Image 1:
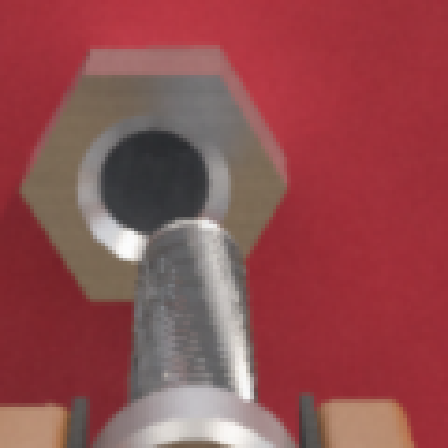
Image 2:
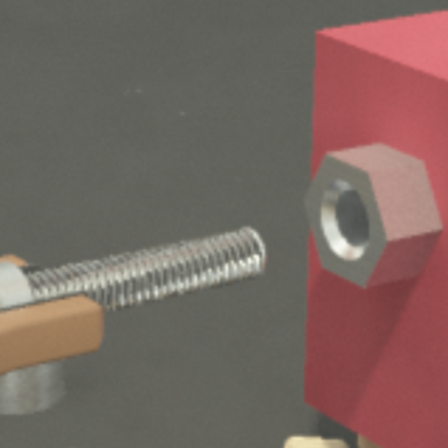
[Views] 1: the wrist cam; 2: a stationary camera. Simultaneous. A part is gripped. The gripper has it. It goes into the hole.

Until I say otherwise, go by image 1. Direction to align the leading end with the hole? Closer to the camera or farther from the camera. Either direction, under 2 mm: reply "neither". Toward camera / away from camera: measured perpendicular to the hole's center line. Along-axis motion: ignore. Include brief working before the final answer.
Image 1: leading end at (191, 269), hole at (153, 189)
Image 2: leading end at (251, 252), hole at (344, 220)
Let g be the gap along the axis, d the offset away from image 1's camera, and s the offset to the right in image 1
s ≈ 4.2 mm
In image 1 it looks 6.8 mm out along the axis: 0.26 g + 0.96 d - 0.03 s = 6.8
In image 2 it looks 18.3 mm out along the axis: 0.82 g + 0.28 d - 0.51 s = 18.3
Solving: g = 24.8 mm, d = 0.5 mm
Answer: neither
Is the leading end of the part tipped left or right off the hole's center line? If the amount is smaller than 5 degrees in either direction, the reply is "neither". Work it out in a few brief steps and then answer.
Leading end at (191, 269)
30 mm back along its center line: (192, 382)
If it were straight, that would be at (186, 382)
The difference has a component of 6.5 px right
At about 12.8 px/mm, that's 6.5 / 12.8 = 0.5 mm
Its rear end leans asin(0.5 / 30) = 1° that way, so its leading end points left
Answer: neither
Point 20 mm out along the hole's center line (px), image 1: (147, 245)
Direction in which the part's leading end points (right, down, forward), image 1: [-0.01, -0.33, 0.94]
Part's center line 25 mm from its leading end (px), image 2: (140, 277)
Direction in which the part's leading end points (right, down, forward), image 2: [0.84, -0.13, 0.53]
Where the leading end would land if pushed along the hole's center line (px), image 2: (357, 230)
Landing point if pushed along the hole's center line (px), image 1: (194, 197)
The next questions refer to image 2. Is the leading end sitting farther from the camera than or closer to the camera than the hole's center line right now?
Closer
